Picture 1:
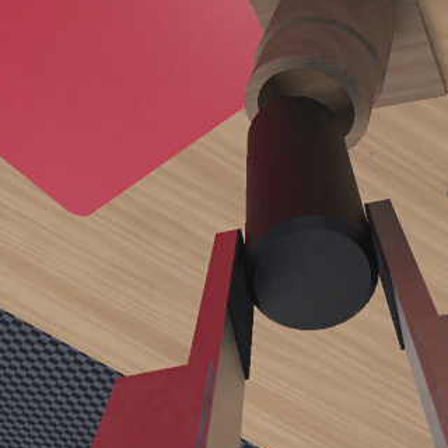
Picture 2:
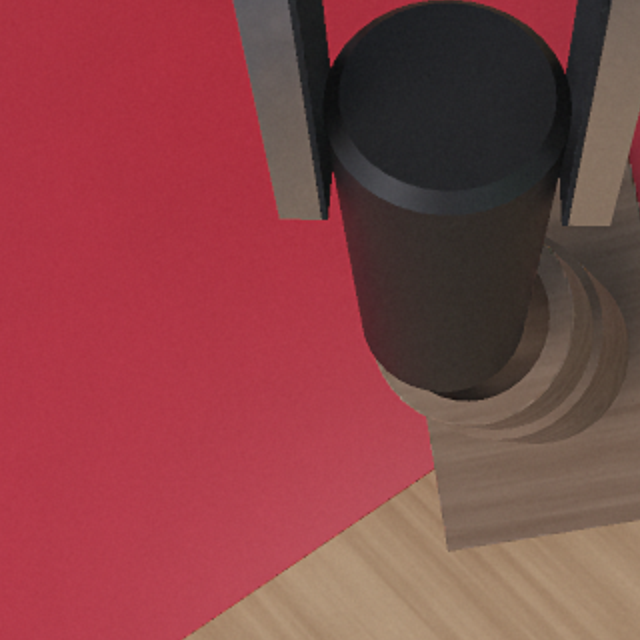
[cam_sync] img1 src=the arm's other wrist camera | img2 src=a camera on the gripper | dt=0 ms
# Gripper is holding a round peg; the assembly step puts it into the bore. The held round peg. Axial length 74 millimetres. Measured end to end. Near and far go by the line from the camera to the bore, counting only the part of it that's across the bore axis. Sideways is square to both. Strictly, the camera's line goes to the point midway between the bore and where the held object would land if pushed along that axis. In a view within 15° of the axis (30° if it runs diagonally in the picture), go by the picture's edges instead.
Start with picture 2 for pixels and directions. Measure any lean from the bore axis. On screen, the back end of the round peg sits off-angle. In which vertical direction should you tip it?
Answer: Down
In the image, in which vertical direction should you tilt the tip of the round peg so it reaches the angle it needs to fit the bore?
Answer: Up
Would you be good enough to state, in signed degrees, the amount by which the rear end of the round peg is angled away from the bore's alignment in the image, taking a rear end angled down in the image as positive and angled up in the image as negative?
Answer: -19°
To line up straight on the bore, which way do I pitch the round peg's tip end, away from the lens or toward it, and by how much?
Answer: Toward the lens, 11°
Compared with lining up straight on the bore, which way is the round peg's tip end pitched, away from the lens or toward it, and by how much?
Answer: Away from the lens, 11°
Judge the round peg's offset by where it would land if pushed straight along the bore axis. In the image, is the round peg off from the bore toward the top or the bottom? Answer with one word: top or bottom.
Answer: bottom
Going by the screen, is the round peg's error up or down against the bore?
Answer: The error is down on the screen.
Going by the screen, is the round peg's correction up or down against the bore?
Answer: The correction is up on the screen.
